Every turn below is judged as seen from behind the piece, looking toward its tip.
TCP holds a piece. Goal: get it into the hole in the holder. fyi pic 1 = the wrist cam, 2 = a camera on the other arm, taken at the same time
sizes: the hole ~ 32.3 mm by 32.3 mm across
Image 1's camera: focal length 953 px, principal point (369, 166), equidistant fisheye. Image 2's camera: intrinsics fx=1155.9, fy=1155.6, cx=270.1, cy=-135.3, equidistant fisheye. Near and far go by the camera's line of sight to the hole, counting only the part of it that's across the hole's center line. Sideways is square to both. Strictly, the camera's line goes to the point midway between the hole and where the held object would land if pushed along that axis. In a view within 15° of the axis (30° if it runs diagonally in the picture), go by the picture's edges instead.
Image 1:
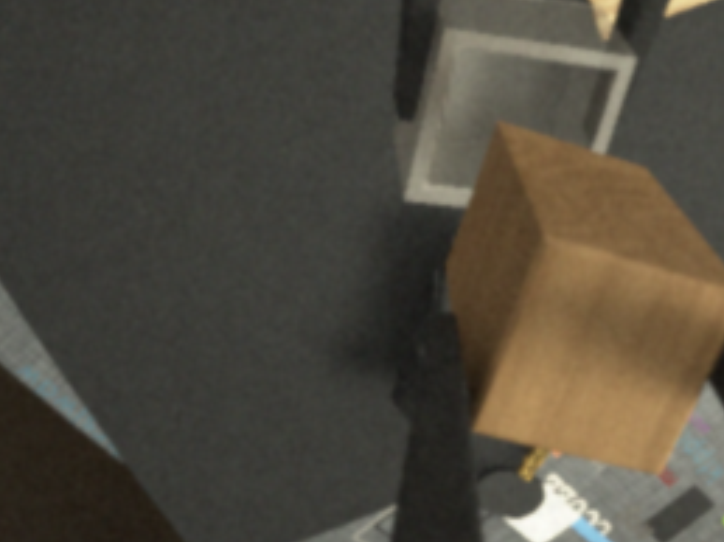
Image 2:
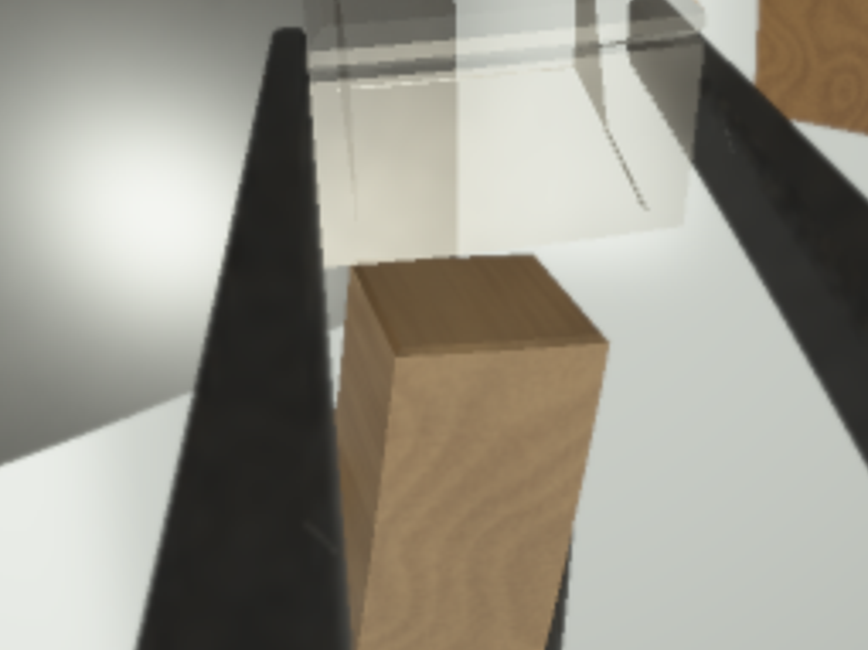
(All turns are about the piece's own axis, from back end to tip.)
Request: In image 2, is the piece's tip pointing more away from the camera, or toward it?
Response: Toward
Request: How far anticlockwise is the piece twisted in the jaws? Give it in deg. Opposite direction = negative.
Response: -23
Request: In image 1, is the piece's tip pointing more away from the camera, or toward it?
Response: Away
